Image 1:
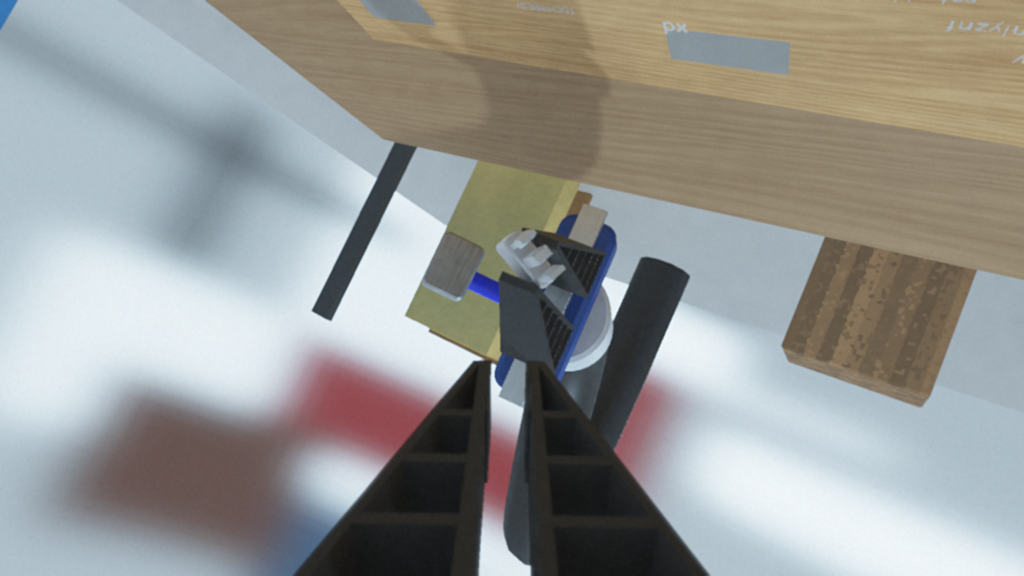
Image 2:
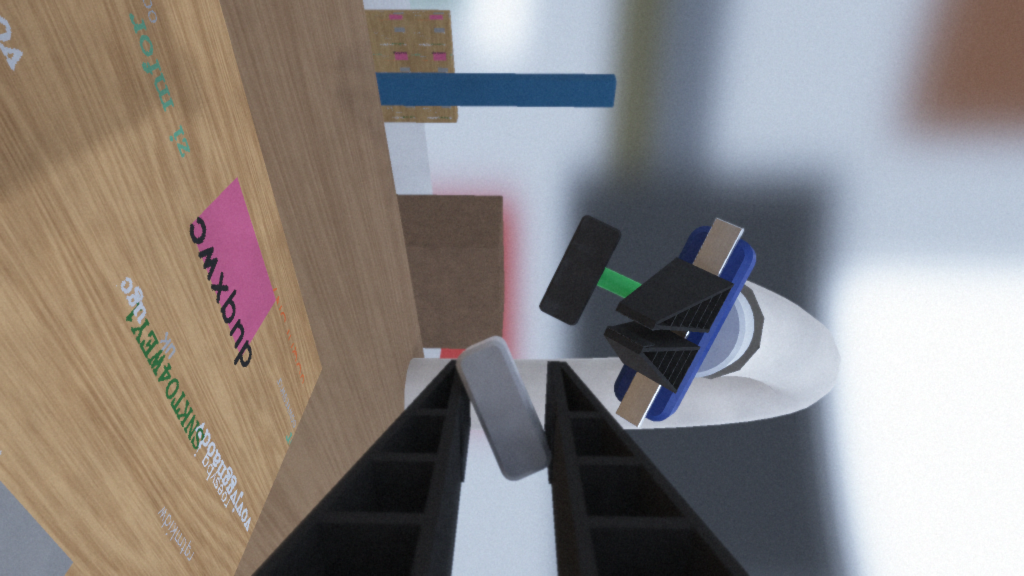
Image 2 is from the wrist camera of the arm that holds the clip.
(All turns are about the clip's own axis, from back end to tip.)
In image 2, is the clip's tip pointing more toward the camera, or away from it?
Away
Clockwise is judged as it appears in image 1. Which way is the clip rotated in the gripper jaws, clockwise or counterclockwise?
Clockwise
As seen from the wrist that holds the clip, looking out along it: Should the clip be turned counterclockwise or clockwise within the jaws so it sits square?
Clockwise
